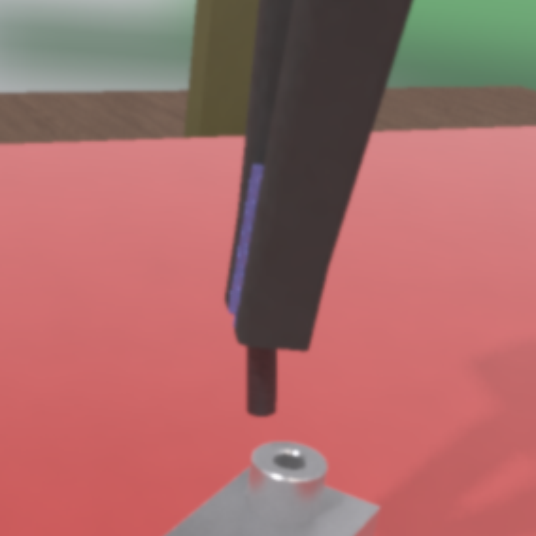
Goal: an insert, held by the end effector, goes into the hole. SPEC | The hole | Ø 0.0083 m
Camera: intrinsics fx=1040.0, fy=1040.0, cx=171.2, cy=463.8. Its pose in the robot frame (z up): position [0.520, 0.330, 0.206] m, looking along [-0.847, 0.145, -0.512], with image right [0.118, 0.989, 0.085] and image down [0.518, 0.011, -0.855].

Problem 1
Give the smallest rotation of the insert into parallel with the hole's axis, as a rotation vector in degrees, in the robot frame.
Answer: [-7, -1, 0]

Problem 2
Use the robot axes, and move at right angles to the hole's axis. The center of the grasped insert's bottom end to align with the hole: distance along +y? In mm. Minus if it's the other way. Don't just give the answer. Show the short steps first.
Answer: Move right ≈ 8.9 mm, along [0.28, 0.96, 0.00]
Move farther from the camera ≈ -2.8 mm, along [-0.96, 0.28, 0.00]
y: 8.9 × 0.96 + -2.8 × 0.28 = 7.8 mm
Answer: 7.8

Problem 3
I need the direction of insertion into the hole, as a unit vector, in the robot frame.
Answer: [0.00, 0.00, -1.00]

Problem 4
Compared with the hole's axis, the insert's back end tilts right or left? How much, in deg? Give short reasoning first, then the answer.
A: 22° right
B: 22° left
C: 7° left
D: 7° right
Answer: Tip at (261, 409)
10 mm back along its center line: (261, 373)
If it were straight, that would be at (266, 373)
The difference has a component of 4.9 px left
At about 4.15 px/mm, that's 4.9 / 4.15 = 1.2 mm
Its back end leans asin(1.2 / 10) = 7° that way, so its tip points right
Answer: C

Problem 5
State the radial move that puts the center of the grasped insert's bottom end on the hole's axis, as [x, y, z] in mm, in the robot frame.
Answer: [5.2, 7.8, 0.0]

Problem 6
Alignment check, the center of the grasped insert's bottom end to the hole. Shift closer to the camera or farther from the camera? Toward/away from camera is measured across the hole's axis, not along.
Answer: Closer

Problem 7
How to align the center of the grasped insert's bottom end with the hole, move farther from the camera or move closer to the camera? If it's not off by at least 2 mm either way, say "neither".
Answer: Closer

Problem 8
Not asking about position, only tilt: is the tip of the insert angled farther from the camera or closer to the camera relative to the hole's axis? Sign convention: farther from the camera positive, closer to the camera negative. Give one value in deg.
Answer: 3
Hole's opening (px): (289, 459)
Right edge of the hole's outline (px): (306, 462)
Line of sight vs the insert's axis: 60°
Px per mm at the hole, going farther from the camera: 2.0
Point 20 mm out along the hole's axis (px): (301, 388)
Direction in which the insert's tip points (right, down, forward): [0.04, 0.84, 0.54]
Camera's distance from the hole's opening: 26.1 cm
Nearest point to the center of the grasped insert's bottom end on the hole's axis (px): (296, 420)
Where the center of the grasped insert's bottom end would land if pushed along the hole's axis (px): (255, 448)
